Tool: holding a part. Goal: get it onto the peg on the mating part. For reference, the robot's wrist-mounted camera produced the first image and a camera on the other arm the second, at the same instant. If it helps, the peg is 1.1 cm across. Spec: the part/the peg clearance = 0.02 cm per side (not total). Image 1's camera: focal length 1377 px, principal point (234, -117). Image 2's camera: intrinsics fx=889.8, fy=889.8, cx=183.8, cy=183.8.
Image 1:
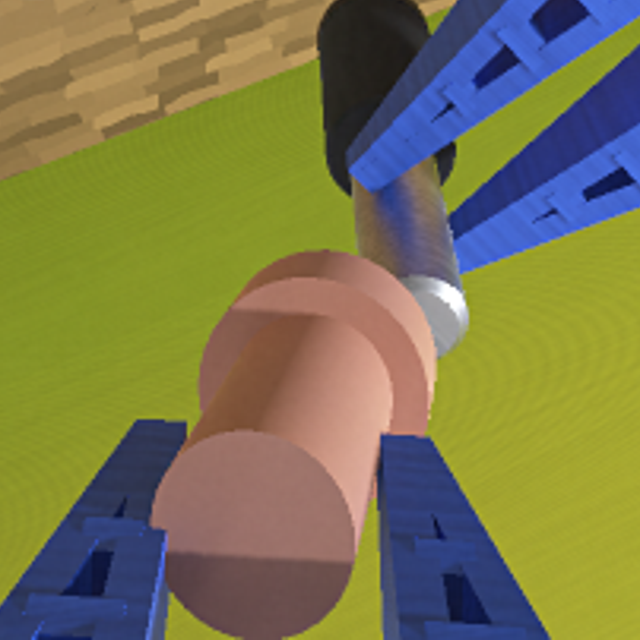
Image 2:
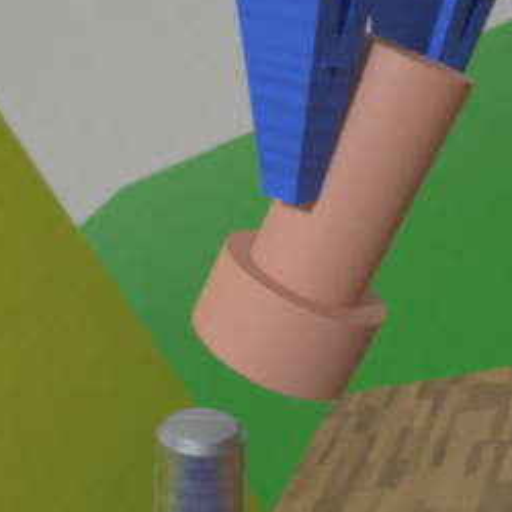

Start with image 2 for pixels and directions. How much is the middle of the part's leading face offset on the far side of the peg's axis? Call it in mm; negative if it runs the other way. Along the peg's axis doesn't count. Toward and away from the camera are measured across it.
+5.9
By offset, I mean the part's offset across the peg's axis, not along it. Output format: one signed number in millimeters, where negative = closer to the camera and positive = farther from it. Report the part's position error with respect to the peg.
5.9
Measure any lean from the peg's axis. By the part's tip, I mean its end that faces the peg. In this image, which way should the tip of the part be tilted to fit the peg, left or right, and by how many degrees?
Right, 21 degrees
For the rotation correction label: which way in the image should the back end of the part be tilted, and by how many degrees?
Left, 21°
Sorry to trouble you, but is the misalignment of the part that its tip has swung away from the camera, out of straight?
Yes
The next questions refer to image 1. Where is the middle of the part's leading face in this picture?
(327, 356)
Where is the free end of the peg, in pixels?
(417, 327)
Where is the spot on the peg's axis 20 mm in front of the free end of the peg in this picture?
(437, 462)
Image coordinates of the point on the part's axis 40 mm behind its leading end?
(252, 534)
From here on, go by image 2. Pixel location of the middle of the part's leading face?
(269, 348)
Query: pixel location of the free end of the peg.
(202, 424)
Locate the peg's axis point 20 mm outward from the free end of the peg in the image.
(207, 268)
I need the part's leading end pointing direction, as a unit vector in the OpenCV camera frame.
[-0.38, 0.88, 0.30]
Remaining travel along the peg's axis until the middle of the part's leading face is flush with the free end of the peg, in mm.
8.0 mm
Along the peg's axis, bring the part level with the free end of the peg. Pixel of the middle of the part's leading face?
(266, 407)
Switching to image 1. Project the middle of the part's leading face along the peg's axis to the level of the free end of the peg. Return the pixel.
(325, 307)
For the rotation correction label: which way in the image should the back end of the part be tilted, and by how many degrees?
Right, 8°
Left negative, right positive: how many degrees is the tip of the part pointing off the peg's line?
8°
